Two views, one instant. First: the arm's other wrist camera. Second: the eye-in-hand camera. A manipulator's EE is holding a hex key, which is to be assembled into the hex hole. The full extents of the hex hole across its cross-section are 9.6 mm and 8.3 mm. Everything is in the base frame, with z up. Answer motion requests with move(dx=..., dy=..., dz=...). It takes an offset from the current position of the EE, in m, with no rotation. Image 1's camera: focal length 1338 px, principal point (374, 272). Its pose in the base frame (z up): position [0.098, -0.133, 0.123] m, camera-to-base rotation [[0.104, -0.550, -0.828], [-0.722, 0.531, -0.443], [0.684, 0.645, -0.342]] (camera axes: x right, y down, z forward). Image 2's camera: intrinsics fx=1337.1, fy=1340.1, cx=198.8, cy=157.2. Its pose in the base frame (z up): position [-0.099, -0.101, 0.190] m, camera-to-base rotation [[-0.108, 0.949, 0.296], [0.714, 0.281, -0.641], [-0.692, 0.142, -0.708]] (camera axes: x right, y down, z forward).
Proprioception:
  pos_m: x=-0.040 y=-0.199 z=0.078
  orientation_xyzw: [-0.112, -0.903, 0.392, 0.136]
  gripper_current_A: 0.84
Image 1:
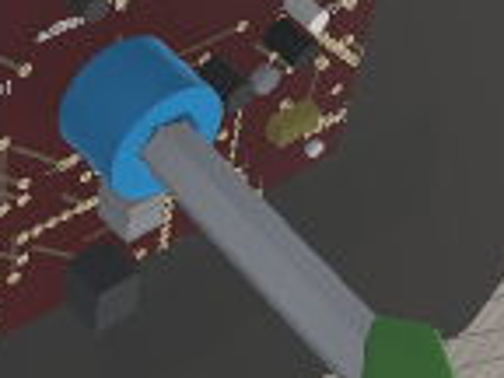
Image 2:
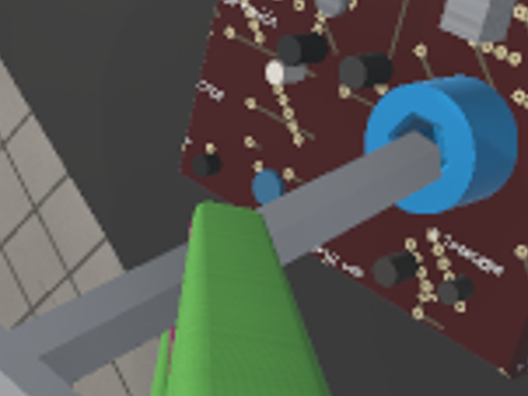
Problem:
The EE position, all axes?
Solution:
x=-0.040 y=-0.199 z=0.078

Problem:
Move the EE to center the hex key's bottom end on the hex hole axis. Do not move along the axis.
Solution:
move(dx=-0.001, dy=-0.001, dz=0.000)
